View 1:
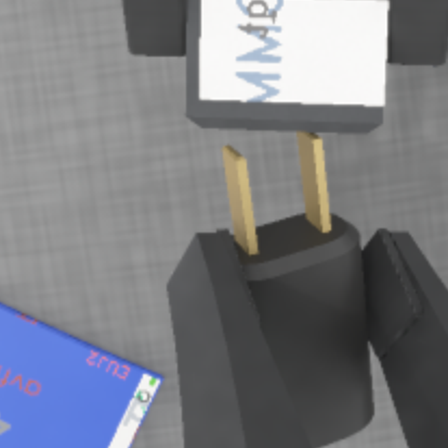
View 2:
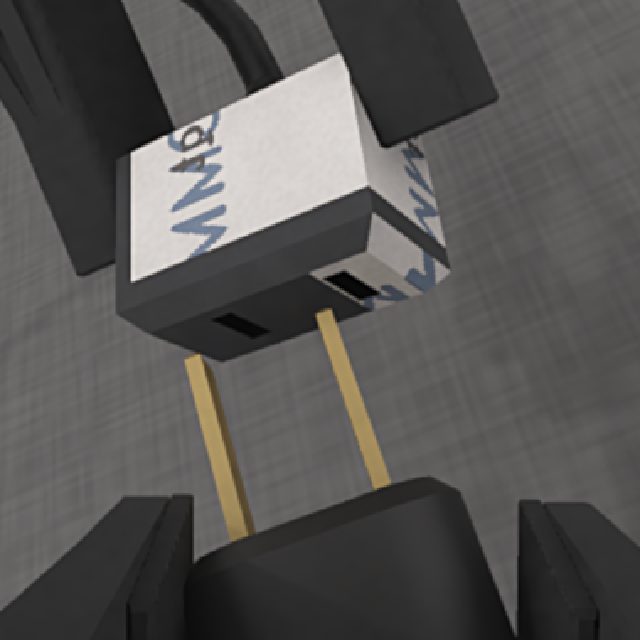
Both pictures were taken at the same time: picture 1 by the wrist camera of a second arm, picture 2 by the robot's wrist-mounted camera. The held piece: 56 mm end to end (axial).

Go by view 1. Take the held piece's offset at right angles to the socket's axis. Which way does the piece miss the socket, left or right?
left
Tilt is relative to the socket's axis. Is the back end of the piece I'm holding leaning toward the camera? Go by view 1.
No.
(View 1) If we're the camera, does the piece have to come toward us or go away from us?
away from us
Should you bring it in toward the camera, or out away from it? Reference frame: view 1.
Out away from it
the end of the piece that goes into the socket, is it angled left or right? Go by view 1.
left
